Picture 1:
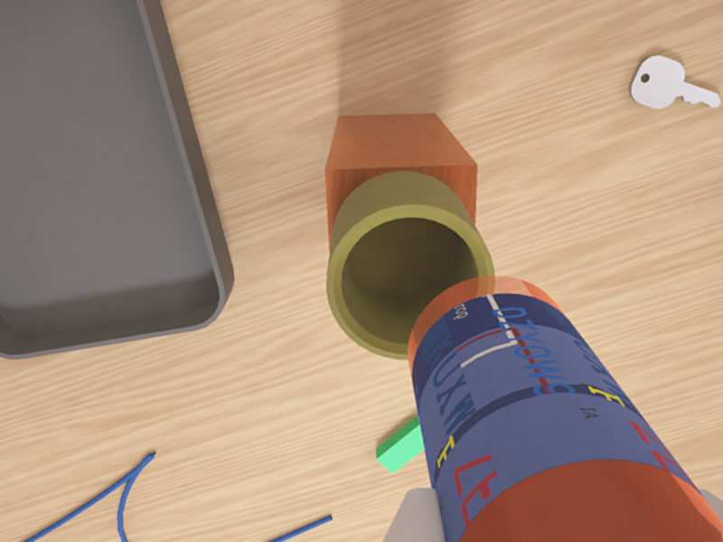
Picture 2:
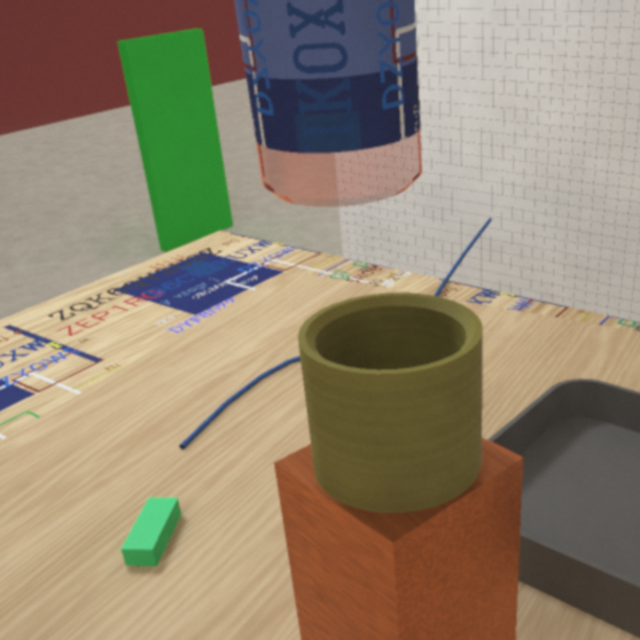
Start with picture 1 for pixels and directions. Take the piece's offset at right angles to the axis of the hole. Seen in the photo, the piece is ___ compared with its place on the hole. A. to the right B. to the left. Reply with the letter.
A
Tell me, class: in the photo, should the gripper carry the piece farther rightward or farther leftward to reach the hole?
It should carry it farther leftward.
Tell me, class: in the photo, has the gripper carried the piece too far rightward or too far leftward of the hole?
It has carried it too far rightward.
